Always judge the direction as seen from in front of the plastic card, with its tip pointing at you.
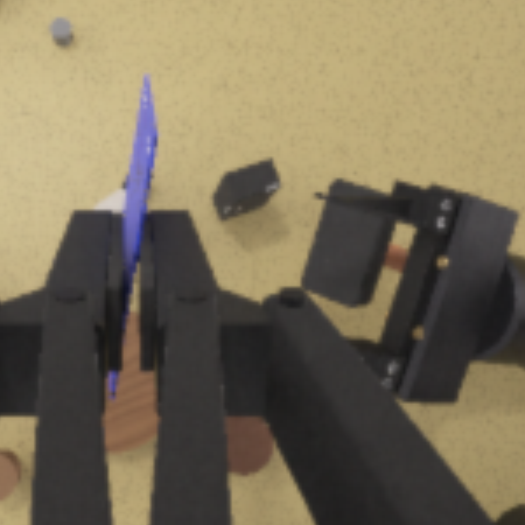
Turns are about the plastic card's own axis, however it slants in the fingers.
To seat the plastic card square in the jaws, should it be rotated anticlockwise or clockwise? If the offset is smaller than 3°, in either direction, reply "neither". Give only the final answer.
Clockwise
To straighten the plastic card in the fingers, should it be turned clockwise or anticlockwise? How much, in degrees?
Clockwise, 9°
